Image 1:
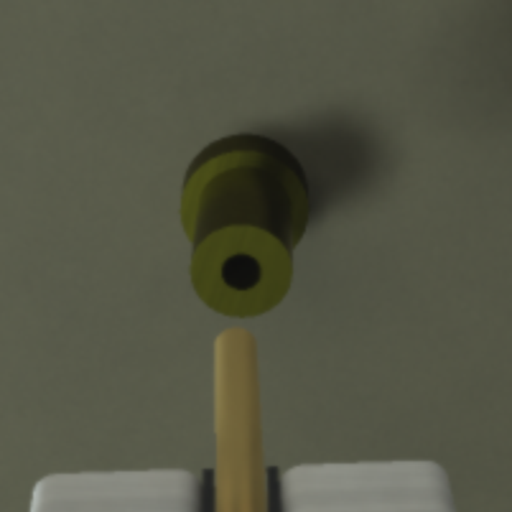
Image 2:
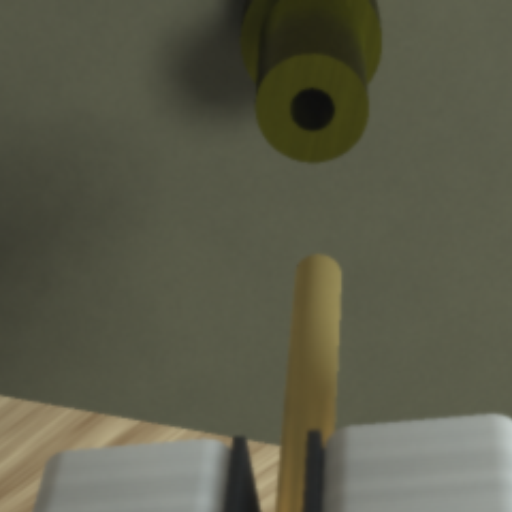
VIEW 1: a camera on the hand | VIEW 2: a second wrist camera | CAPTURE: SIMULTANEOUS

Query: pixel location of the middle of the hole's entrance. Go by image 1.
x=241, y=272
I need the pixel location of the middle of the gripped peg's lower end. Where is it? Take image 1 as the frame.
x=235, y=343
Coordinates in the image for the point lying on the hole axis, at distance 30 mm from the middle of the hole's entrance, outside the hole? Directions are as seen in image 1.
x=234, y=404
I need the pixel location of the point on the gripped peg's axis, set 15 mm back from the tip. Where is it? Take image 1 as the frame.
x=238, y=419
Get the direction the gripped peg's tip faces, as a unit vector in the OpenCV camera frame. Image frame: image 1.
[-0.02, -0.45, 0.89]
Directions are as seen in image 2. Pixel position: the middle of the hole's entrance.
x=312, y=109
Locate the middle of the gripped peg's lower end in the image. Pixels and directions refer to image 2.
x=318, y=271
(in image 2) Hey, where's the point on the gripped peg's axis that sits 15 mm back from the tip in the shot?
x=312, y=363
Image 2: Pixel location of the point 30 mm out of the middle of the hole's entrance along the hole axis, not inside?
x=314, y=256
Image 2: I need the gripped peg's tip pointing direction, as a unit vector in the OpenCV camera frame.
[0.00, -0.66, 0.75]
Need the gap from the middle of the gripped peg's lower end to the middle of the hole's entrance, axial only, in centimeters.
2.52
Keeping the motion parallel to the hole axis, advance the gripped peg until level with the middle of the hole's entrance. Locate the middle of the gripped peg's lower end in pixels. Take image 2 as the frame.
x=316, y=148
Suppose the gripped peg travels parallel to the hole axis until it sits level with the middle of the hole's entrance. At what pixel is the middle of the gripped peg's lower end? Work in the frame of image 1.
x=241, y=238
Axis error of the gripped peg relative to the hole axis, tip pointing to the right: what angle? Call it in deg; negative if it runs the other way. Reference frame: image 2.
2
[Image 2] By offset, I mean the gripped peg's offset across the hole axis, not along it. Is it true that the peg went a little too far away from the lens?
Yes
